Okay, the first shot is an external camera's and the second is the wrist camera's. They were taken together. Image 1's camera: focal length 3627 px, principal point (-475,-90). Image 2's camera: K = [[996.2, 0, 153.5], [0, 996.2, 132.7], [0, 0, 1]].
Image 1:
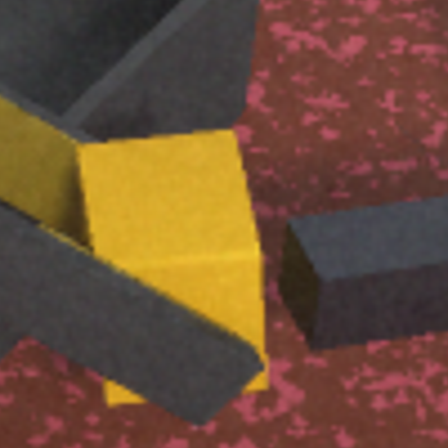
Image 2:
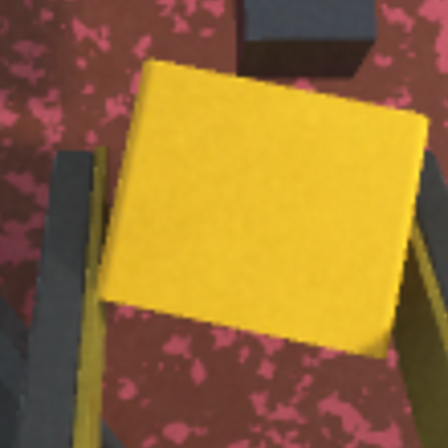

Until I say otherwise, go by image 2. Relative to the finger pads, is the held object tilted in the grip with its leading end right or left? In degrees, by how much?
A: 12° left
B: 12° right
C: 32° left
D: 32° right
B
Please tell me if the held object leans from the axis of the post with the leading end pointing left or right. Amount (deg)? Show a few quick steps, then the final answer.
Leading end at (272,106)
10 mm back along its center line: (250,219)
If it were straight, that would be at (276,220)
The difference has a component of 26.0 px left
At about 11.72 px/mm, that's 26.0 / 11.72 = 2.2 mm
Its back end leans asin(2.2 / 10) = 13° that way, so its leading end points right
So: Right, 13°
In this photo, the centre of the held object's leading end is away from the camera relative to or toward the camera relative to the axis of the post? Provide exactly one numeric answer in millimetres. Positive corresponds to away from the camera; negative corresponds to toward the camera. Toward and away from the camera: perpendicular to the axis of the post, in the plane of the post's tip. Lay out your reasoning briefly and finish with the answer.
Image 2: leading end at (272,106), post at (302,60)
Image 1: leading end at (250,258), post at (298,285)
Let g be the gap along the axis, d the offset away from image 2's camera, and s the offset to the right in image 2
s ≈ -2.8 mm
In image 2 it looks 3.9 mm out along the axis: 0.95 g + 0.31 d = 3.9
In image 1 it looks -3.9 mm across the axis (down is positive): 0.81 d + 0.59 s = -3.9
Solving: g = 5.0 mm, d = -2.8 mm
So: -2.8
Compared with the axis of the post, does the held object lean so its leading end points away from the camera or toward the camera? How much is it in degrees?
Toward, 6°
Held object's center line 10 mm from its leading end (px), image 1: (165,267)
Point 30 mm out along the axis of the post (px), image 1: (54,321)
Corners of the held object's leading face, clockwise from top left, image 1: (233,125), (261,252), (267,394), (240,264)
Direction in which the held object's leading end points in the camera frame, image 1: [0.99, -0.11, -0.10]
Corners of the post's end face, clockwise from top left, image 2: (246,39), (377,39), (352,78), (236,78)
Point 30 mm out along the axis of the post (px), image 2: (315,401)
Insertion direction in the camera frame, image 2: [0.00, -0.97, 0.24]
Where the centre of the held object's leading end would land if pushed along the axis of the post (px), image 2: (270,51)
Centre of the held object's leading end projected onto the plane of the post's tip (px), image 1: (291,252)
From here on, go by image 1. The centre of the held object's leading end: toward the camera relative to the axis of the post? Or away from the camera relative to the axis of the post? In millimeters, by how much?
Away, 0.6 mm
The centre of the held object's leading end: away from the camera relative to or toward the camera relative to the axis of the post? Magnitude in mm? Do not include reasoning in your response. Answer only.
Away, 0.6 mm
